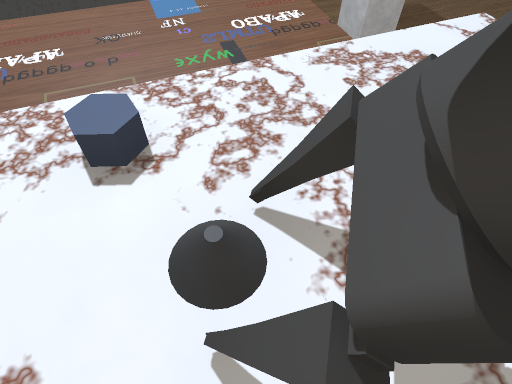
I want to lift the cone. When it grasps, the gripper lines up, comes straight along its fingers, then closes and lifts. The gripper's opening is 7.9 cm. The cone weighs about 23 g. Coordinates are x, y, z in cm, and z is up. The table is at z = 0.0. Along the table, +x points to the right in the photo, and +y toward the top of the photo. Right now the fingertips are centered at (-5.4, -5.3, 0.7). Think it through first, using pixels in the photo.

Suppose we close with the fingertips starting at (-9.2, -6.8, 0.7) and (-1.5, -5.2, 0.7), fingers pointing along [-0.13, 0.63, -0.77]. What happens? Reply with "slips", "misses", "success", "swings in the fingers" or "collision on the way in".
Open fingertips: (156, 287) and (310, 259)
Their height above the table: 0.7 cm
Way in: clear.
The fingers overlap it by 0.8 cm from their tips.
They meet a corner or a slope.
That's too steep for friction to hold.
Answer: slips
